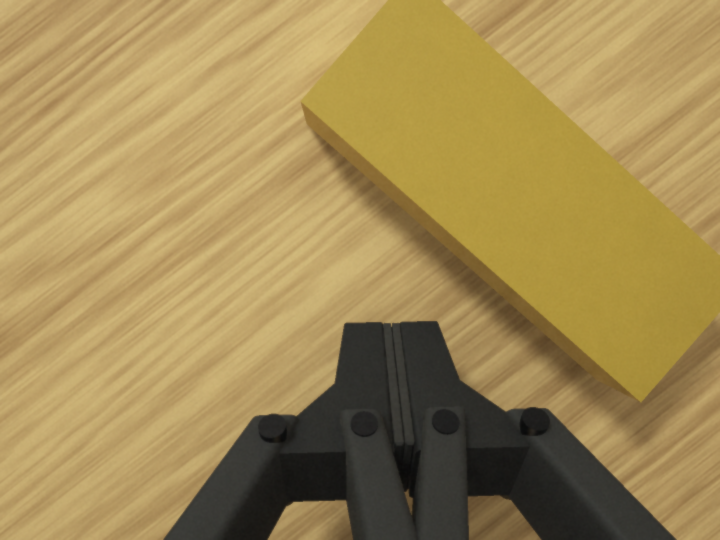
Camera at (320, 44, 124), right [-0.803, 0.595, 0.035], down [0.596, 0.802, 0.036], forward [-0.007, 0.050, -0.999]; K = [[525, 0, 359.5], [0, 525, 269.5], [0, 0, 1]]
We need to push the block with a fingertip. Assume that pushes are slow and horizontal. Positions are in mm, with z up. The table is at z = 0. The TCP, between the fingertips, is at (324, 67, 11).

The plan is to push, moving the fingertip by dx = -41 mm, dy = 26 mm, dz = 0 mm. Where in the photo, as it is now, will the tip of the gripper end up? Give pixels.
(610, 331)

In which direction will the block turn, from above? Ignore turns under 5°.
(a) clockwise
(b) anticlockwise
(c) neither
b
